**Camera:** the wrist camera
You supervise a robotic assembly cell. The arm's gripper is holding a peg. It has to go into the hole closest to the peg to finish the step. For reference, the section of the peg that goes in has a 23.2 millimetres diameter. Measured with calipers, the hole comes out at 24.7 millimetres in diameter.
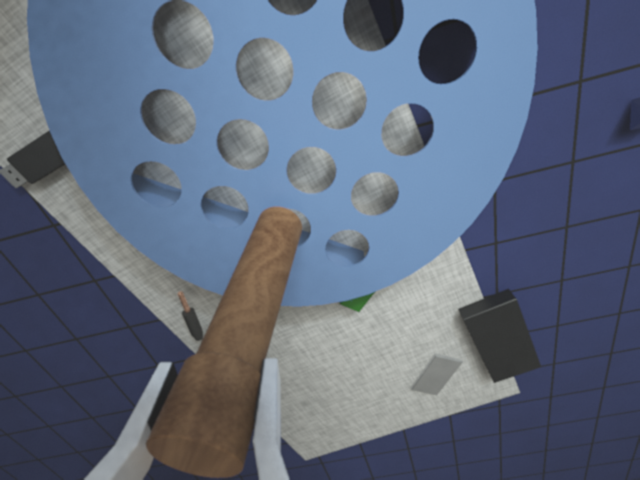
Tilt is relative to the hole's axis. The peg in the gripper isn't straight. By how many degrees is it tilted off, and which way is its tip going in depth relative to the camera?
10°, tip toward the camera

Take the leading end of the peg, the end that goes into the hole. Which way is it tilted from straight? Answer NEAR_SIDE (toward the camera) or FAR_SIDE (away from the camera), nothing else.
NEAR_SIDE

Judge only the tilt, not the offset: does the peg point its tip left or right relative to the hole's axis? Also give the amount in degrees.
Right, 7°

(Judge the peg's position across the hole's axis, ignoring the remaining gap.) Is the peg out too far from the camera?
No

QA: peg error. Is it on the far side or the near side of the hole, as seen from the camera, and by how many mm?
Near side, 5.5 mm

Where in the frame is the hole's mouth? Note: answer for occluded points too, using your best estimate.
(288, 229)

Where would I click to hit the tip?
(280, 223)

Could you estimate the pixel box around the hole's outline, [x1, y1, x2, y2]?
[265, 208, 311, 248]

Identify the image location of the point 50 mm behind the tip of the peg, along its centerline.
(254, 294)

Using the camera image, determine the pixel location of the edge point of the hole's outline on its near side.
(291, 208)

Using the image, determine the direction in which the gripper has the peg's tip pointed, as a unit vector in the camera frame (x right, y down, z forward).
[0.13, -0.62, 0.77]

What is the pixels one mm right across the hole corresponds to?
1.9

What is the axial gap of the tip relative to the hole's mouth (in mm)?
4.3 mm

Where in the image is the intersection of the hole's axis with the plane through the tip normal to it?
(287, 233)

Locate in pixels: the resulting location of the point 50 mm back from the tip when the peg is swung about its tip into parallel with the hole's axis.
(271, 281)

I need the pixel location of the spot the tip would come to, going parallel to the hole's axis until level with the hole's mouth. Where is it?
(281, 219)
